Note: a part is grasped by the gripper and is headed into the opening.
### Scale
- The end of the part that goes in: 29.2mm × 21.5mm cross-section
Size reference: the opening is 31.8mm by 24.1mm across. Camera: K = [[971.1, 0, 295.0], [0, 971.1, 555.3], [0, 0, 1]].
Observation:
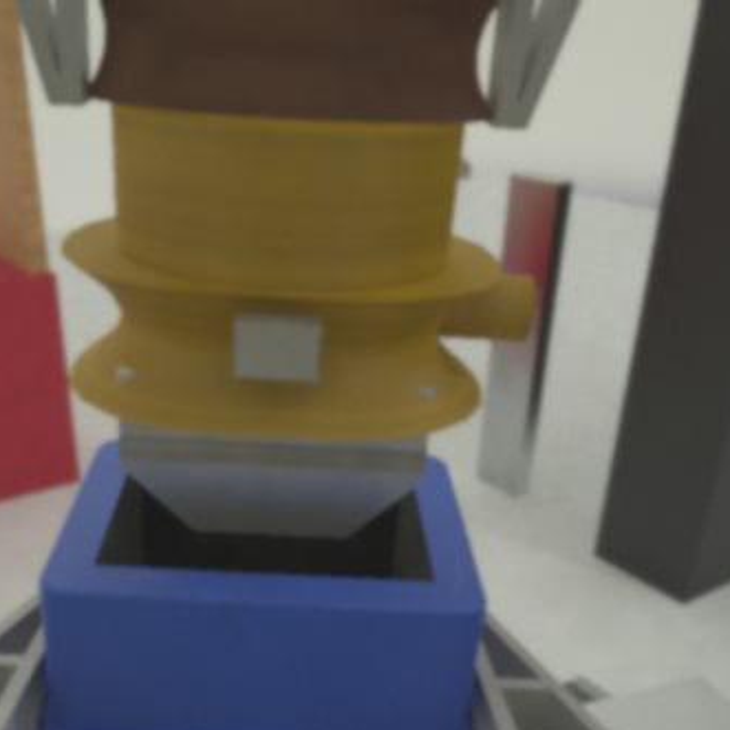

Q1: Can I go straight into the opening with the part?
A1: Yes. It's lined up and straight, so push it straight in.

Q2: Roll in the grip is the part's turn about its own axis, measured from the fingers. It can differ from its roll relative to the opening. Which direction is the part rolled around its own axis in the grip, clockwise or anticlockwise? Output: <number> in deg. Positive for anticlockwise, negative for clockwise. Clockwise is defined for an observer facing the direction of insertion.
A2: -2
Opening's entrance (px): (269, 512)
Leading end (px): (271, 508)
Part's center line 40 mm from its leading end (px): (289, 114)
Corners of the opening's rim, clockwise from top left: (140, 458), (403, 472), (424, 576), (105, 560)
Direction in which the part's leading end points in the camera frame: [-0.05, 0.86, 0.51]
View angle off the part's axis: 62°
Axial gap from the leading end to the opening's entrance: 0 mm
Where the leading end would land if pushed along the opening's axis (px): (271, 509)
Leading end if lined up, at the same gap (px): (269, 510)
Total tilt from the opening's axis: 0°
